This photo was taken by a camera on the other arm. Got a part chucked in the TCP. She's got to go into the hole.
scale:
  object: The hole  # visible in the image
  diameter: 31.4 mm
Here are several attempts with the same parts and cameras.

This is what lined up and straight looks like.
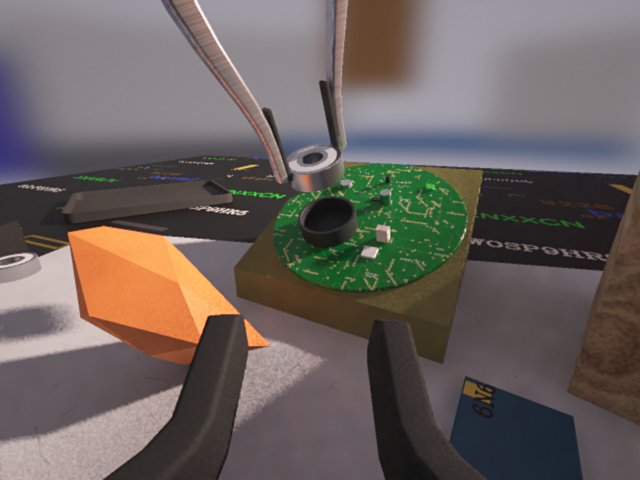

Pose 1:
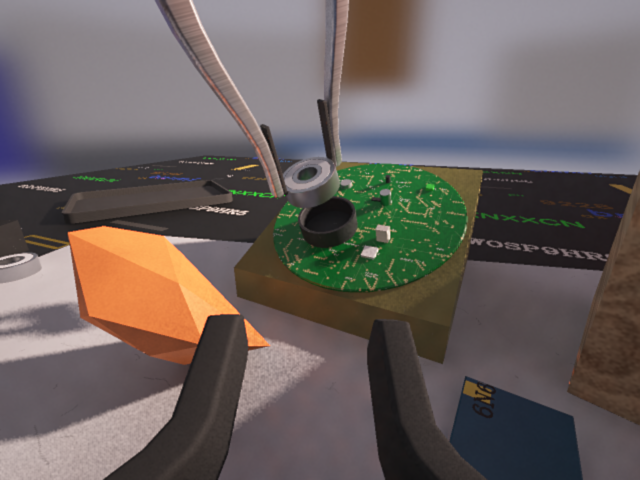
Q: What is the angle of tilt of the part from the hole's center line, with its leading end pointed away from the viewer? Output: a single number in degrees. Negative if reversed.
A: +2
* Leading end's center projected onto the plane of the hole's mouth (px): [320, 216]

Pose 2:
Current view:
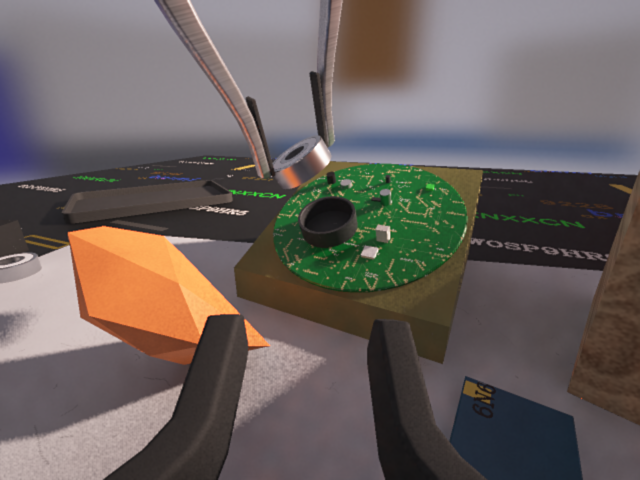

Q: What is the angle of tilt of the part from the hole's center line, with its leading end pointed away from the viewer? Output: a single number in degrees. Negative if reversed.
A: -10
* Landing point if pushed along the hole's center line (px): [319, 220]

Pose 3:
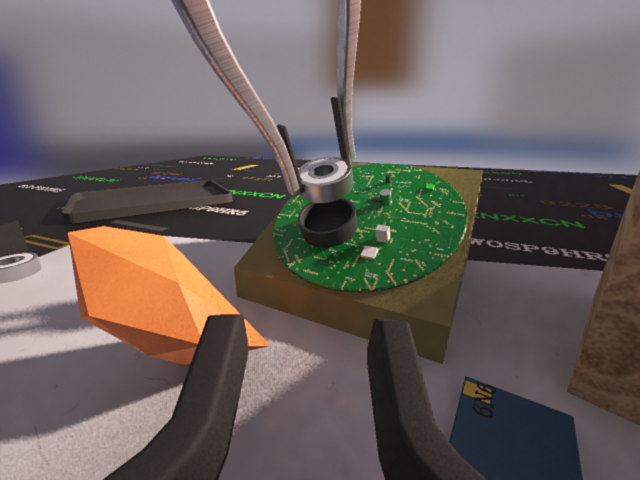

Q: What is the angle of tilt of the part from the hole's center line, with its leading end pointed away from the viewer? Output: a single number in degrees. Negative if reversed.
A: -1
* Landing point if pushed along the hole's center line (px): [332, 211]

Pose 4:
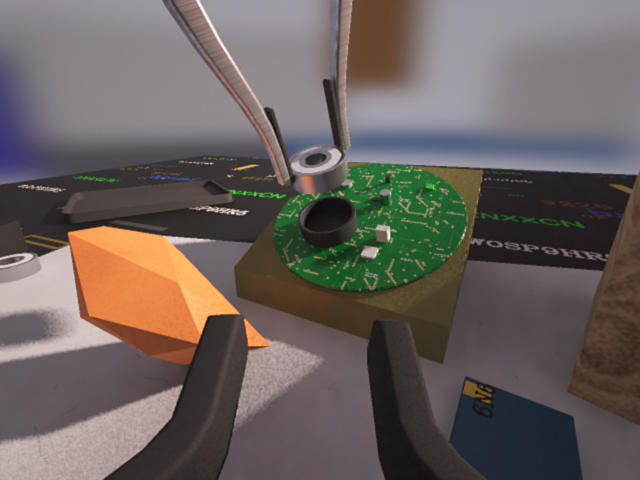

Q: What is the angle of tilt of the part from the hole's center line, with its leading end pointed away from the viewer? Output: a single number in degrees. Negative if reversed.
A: 0
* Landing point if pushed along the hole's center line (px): [329, 217]

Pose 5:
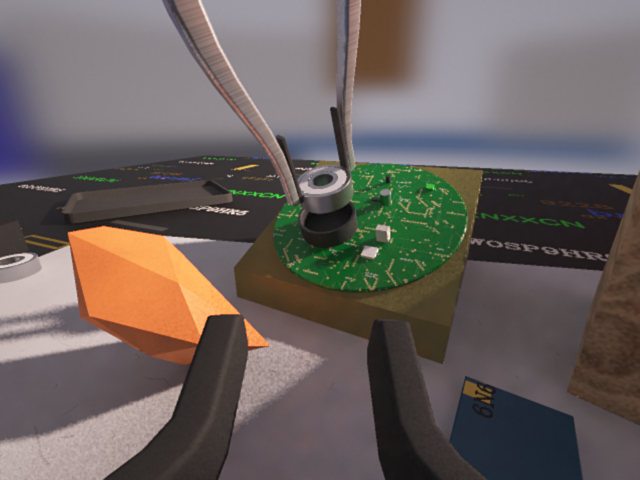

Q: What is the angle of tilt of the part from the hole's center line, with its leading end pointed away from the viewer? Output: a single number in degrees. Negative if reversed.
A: 0
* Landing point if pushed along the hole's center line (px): [331, 216]
